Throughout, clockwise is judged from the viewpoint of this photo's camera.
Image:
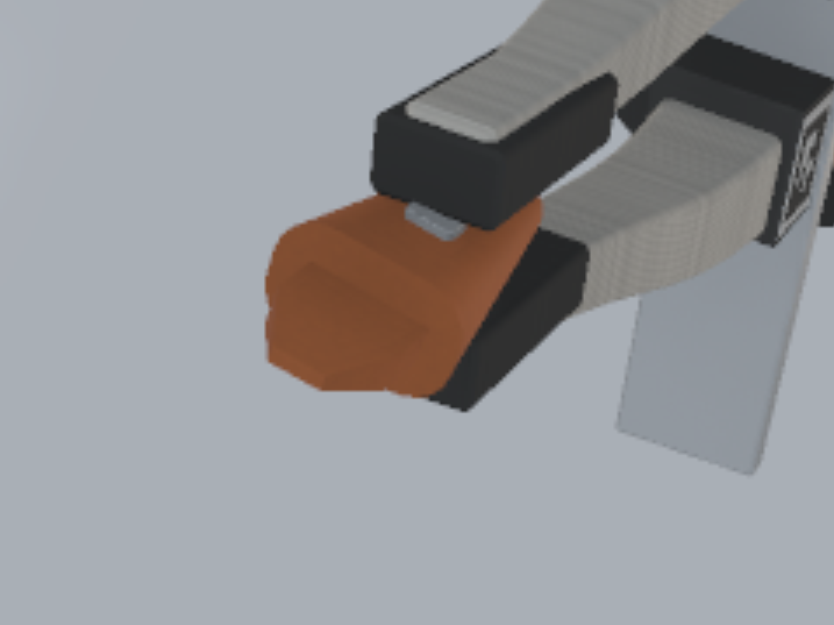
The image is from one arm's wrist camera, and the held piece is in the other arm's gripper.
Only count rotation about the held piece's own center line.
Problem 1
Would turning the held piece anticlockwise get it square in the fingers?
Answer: yes
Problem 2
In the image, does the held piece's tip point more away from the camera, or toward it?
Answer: toward
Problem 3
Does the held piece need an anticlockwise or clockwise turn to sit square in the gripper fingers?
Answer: anticlockwise
